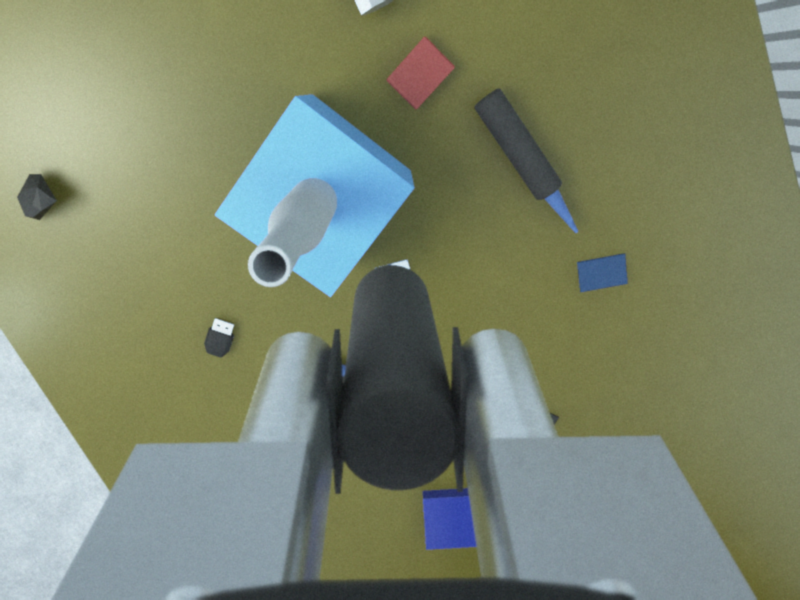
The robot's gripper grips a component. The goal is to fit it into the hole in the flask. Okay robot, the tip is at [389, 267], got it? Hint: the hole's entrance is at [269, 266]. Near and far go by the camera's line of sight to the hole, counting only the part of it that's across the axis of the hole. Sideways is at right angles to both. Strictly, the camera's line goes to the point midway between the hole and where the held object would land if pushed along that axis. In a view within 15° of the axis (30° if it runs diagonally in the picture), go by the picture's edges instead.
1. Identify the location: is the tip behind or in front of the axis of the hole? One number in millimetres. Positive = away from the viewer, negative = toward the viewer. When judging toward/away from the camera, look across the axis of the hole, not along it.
-21.7
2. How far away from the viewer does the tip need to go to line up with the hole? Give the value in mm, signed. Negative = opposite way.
21.7
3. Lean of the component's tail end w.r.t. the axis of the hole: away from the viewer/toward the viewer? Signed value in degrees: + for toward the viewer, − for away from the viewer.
1
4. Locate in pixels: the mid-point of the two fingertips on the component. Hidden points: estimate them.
[397, 383]
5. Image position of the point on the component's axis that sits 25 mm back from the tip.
[391, 289]
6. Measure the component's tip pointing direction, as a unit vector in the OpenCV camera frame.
[-0.02, -0.31, 0.95]
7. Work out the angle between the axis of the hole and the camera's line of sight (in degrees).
18
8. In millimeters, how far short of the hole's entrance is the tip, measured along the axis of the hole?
25.0 mm
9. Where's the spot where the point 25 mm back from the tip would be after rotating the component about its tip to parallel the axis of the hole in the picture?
[389, 290]
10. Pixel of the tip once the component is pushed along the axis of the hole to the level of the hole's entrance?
[390, 249]
